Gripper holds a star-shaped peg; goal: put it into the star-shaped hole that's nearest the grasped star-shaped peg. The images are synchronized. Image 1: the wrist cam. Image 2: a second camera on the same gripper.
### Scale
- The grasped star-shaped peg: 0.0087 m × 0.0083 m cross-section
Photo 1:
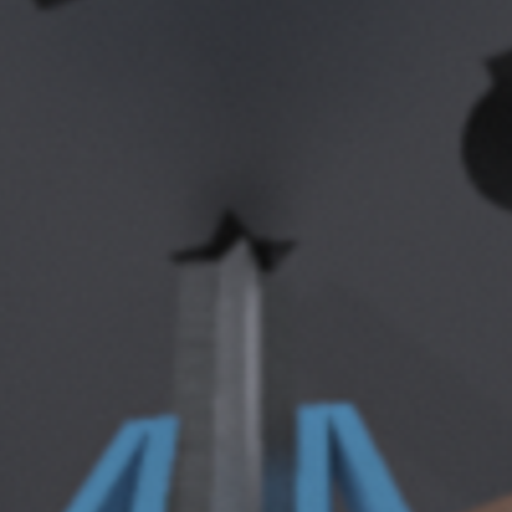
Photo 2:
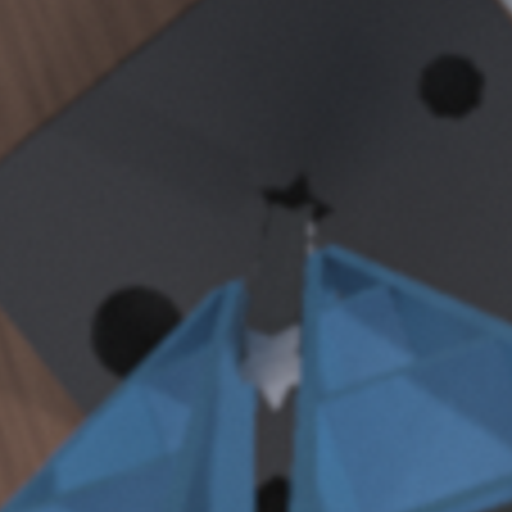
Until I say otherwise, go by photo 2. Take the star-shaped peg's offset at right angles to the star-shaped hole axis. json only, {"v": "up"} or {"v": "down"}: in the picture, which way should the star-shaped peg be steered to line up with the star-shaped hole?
{"v": "up"}
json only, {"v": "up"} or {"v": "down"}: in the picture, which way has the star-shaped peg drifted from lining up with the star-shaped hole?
{"v": "down"}
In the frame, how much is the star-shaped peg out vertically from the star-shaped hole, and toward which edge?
1 mm, toward the bottom edge
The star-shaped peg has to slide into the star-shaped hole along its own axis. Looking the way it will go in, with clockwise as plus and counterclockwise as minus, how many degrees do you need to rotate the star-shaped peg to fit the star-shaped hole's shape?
-18.1°
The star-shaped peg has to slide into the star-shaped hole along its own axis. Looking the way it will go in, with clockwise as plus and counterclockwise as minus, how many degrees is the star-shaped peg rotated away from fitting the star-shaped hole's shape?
+18.1°
